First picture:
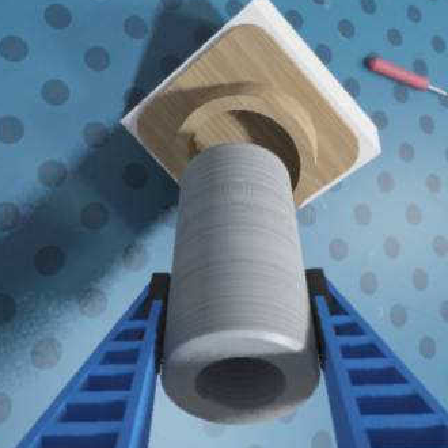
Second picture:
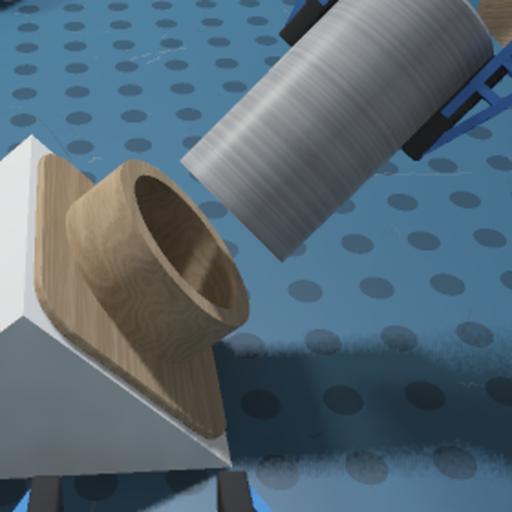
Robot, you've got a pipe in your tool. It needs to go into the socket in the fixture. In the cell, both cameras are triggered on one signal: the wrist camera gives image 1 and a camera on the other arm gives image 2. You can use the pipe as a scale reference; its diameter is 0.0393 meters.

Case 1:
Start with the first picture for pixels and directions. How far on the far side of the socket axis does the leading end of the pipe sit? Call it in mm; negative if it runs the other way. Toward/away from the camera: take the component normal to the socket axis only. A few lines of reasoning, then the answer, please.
The first picture: tip at [235, 186], socket at [242, 165]
The second picture: tip at [230, 211], socket at [187, 240]
Let g be the gap along the axis, d the offset away from the first picture's camera, and s the offset to the right in the first picture
s ≈ 0.7 mm
In the first picture it looks 8.2 mm out along the axis: 0.43 g + 0.9 d = 8.2
In the second picture it looks 14.1 mm out along the axis: 0.95 g + 0.28 d + 0.15 s = 14.1
Solving: g = 14.0 mm, d = 2.4 mm
Answer: 2.4
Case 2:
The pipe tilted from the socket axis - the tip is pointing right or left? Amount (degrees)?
left, 15°
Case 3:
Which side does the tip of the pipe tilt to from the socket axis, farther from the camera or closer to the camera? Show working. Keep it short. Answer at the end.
Tip at [235, 186]
50 mm back along its center line: [238, 298]
If it were straight, that would be at [203, 265]
The difference has a component of 21.9 px farther from the camera
At about 2.93 px/mm, that's 21.9 / 2.93 = 7.5 mm
Its tail end leans asin(7.5 / 50) = 9° that way, so its tip points closer to the camera
Answer: closer
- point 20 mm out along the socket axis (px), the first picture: [232, 187]
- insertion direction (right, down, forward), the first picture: [0.18, -0.35, 0.92]
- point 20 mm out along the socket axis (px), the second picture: [245, 198]
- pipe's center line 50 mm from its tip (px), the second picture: [365, 78]
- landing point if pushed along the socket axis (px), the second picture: [191, 240]
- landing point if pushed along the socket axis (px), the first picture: [241, 171]
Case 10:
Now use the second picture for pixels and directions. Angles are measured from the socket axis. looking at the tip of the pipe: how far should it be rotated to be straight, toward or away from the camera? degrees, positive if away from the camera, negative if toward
+15°
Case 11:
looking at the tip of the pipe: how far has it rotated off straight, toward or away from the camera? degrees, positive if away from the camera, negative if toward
-15°
